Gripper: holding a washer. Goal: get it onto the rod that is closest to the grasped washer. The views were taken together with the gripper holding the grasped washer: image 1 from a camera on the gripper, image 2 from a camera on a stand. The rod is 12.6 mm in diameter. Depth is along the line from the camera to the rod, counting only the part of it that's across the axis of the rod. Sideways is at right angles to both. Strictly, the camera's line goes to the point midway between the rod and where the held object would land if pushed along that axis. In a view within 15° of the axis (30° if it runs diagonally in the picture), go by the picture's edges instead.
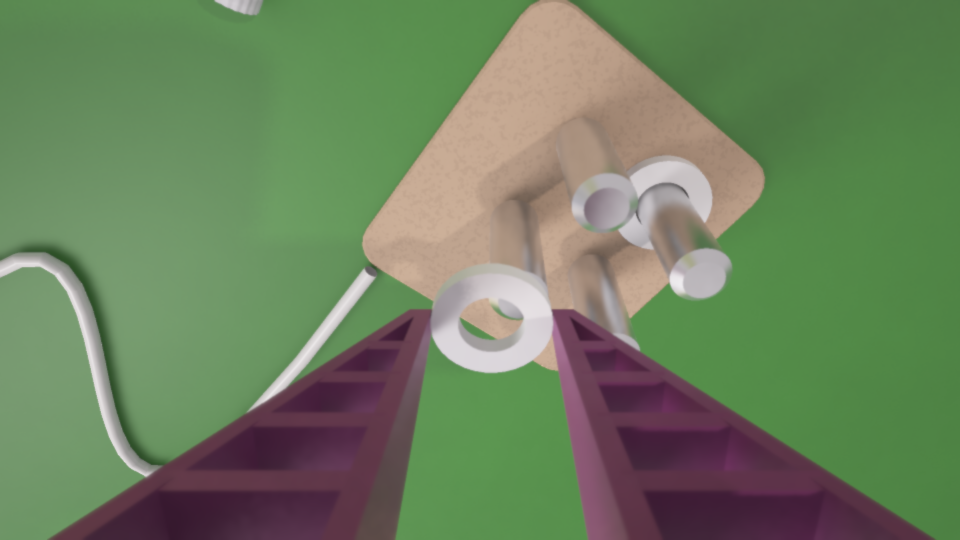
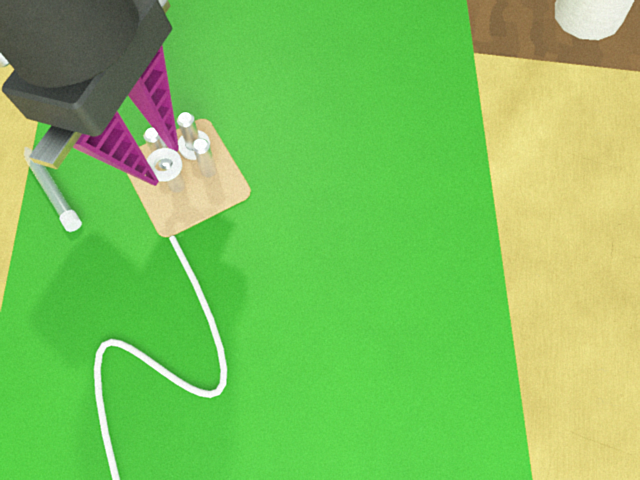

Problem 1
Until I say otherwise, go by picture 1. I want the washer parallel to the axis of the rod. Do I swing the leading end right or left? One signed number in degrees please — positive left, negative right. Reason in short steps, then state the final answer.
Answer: Leading end at (491, 313)
10 mm back along its center line: (491, 344)
If it were straight, that would be at (491, 344)
The difference has a component of 0.3 px right
At about 5.18 px/mm, that's 0.3 / 5.18 = 0.1 mm
Its tail end leans asin(0.1 / 10) = 1° that way, so its leading end points left
Answer: -1

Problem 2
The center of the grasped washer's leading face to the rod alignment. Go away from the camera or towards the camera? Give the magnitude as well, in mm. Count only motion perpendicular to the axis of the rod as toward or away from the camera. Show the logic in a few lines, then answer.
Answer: Picture 1: leading end at (491, 313), rod at (518, 301)
Picture 2: leading end at (164, 166), rod at (166, 160)
Let g be the gap along the axis, d the offset away from picture 1's camera, and s the offset to the right in picture 1
s ≈ -5.7 mm
In picture 1 it looks 2.2 mm out along the axis: 0.57 g + 0.82 d + 0.03 s = 2.2
In picture 2 it looks -3.4 mm out along the axis: 0.56 g - 0.6 d + 0.57 s = -3.4
Solving: g = 1.6 mm, d = 1.8 mm
Answer: 1.8 mm towards

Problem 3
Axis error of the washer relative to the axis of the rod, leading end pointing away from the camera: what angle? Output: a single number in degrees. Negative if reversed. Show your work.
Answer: Leading end at (491, 313)
10 mm back along its center line: (491, 344)
If it were straight, that would be at (491, 344)
The difference has a component of 0.3 px towards the camera
At about 4.07 px/mm, that's 0.3 / 4.07 = 0.1 mm
Its tail end leans asin(0.1 / 10) = 1° that way, so its leading end points away from the camera
Answer: 1

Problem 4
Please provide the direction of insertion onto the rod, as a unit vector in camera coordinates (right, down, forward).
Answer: [0.01, -0.52, 0.86]

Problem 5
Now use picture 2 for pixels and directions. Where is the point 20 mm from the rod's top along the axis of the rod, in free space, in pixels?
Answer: (160, 144)

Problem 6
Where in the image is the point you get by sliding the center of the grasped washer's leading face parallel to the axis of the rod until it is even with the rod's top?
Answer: (165, 167)

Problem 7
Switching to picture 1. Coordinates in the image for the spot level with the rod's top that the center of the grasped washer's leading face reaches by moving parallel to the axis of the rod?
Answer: (491, 309)
